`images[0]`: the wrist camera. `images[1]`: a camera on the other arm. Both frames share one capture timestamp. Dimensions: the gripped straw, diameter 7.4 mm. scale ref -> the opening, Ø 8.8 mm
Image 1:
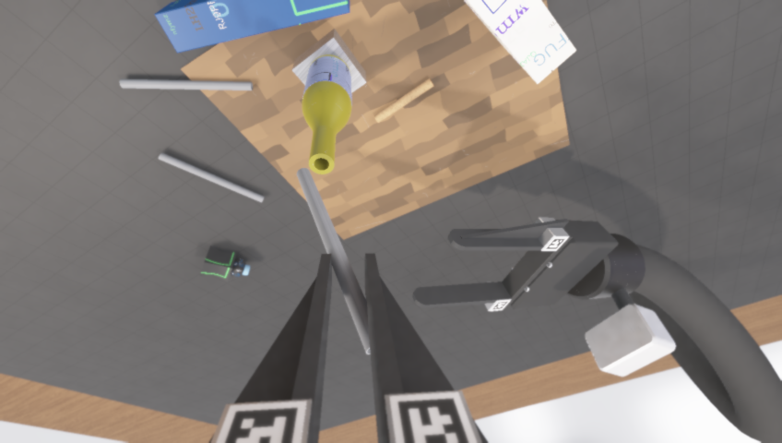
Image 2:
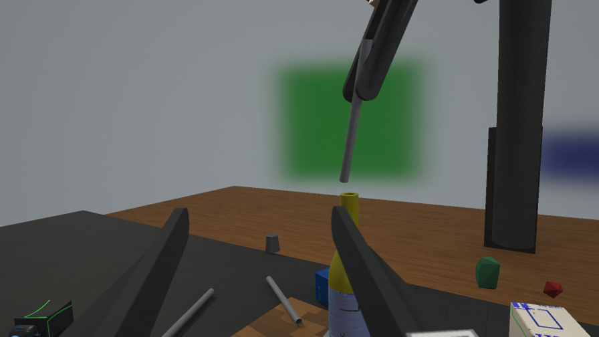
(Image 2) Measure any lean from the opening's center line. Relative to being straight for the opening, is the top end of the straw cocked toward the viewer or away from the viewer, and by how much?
Toward the viewer, 16.5°
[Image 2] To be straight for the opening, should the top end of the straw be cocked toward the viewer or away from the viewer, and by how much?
Away from the viewer, 16.5°
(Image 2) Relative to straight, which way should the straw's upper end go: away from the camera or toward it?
Its upper end should go away from the camera.
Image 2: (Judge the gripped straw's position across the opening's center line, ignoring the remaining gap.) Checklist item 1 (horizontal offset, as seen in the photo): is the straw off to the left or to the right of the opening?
Left
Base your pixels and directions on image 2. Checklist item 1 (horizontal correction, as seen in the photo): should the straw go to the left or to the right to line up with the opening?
Right
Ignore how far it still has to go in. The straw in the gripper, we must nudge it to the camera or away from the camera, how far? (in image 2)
To the camera, 8.5 mm.
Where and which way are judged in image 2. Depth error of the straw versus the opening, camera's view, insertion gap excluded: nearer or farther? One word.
farther
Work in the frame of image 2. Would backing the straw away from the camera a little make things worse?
Yes
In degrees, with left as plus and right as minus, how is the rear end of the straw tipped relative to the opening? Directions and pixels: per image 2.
-9.2°
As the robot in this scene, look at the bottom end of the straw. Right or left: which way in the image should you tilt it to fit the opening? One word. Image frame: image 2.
right
